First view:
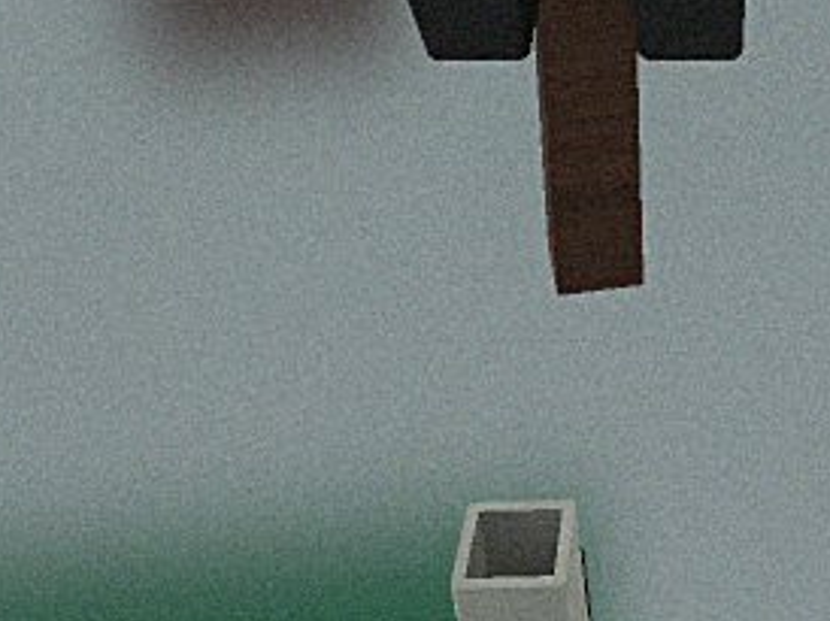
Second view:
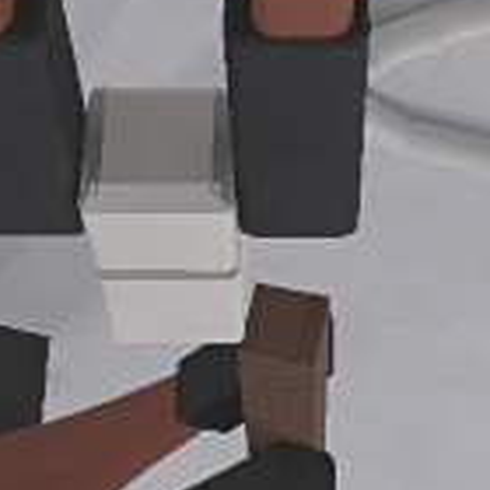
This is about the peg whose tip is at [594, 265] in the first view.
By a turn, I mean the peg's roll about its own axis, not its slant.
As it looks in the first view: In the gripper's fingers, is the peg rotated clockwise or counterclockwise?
counterclockwise
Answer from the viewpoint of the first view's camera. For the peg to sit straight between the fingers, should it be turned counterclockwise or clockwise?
clockwise
